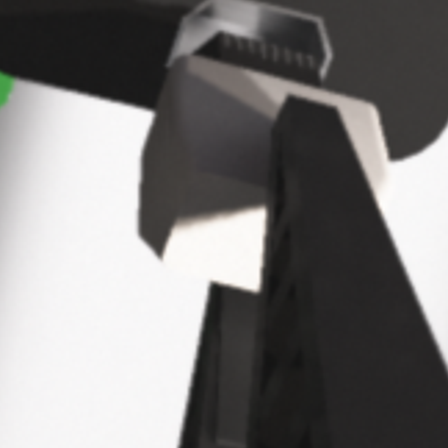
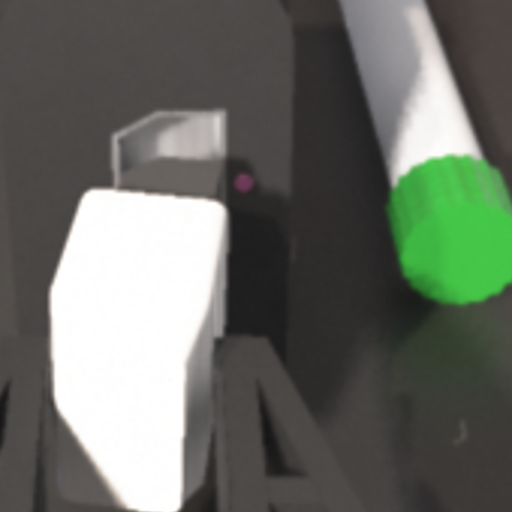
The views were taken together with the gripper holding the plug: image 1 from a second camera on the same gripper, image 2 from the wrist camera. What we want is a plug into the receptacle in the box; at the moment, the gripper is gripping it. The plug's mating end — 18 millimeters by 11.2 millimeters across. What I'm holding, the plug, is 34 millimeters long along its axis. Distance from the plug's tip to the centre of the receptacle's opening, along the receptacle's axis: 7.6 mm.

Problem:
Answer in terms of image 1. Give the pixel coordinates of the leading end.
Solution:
[254, 81]
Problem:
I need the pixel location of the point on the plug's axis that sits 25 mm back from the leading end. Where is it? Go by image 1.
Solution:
[263, 192]
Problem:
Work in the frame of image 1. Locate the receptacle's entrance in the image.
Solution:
[255, 45]
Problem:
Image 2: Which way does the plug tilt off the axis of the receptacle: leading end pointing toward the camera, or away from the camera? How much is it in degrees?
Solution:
Away, 1°
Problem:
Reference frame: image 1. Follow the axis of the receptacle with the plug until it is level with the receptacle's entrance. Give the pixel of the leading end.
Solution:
[255, 45]
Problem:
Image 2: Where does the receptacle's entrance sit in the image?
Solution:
[169, 183]
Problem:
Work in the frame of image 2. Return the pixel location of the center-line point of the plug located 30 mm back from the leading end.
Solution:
[126, 401]
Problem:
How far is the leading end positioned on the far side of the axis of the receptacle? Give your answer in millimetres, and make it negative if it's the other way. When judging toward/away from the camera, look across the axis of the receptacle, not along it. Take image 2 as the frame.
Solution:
0
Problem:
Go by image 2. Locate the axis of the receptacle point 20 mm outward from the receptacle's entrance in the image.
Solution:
[172, 291]
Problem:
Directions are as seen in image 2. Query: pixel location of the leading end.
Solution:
[170, 222]
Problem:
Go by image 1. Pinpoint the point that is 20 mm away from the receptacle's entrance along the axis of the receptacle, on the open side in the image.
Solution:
[252, 146]
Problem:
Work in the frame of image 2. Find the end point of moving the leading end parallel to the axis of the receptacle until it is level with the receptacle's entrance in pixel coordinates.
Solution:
[170, 183]
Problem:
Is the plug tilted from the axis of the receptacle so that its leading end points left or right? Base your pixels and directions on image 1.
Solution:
Left
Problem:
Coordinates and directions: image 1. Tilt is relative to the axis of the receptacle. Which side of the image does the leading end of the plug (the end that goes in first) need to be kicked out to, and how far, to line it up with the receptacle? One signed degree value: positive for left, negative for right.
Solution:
-3°
